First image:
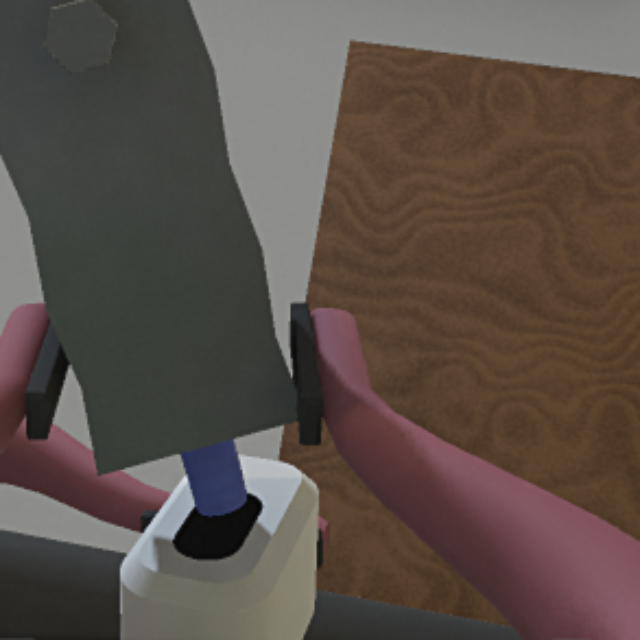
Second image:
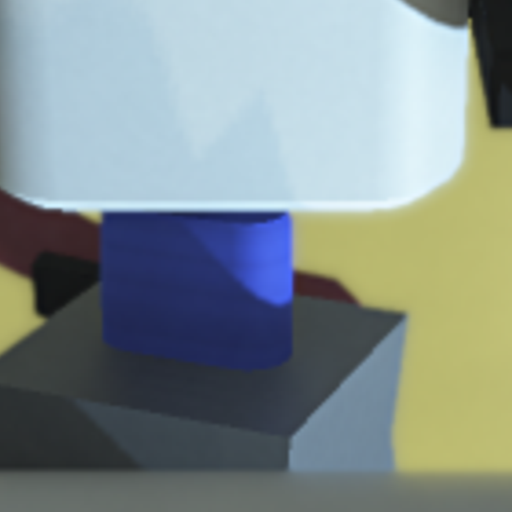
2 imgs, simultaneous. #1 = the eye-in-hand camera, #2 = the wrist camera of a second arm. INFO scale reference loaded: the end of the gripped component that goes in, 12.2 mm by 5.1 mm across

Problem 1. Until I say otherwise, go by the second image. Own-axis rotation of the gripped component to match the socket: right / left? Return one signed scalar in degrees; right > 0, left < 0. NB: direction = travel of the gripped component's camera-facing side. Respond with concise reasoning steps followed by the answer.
Across its tip, its midline runs from (110, 191) to (282, 215)
Matched to the socket, that would run from (99, 203) to (290, 203)
So it's rolled about 23° left
Answer: 23

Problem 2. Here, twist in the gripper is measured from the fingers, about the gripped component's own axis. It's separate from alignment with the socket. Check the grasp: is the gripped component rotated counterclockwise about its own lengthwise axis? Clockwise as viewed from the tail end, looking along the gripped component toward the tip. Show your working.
Across its tip, its midline runs from (110, 191) to (282, 215)
Square in the fingers, that would run from (107, 193) to (285, 213)
So it's rolled about 4° counterclockwise
Answer: Yes

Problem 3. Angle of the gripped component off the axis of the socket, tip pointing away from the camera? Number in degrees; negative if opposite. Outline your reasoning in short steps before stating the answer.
Tip at (195, 203)
10 mm back along its center line: (196, 362)
If it were straight, that would be at (198, 338)
The difference has a component of 29.2 px closer to the camera
At about 10.57 px/mm, that's 29.2 / 10.57 = 2.8 mm
Its tail end leans asin(2.8 / 10) = 16° that way, so its tip points farther from the camera
Answer: 16

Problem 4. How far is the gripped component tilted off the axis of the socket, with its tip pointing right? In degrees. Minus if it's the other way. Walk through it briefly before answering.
Tip at (195, 203)
10 mm back along its center line: (196, 362)
If it were straight, that would be at (198, 338)
The difference has a component of 2.6 px left
At about 16.34 px/mm, that's 2.6 / 16.34 = 0.2 mm
Its tail end leans asin(0.2 / 10) = 1° that way, so its tip points right
Answer: 1
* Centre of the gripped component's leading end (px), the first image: (220, 489)
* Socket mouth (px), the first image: (219, 523)
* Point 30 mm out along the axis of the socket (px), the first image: (221, 237)
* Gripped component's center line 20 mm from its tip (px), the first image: (166, 302)
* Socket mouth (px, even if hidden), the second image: (185, 153)
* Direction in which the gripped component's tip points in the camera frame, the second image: [0.00, -0.99, -0.12]
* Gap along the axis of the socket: 3.5 mm
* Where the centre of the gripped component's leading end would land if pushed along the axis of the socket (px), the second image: (194, 153)
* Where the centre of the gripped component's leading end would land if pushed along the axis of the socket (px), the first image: (219, 520)
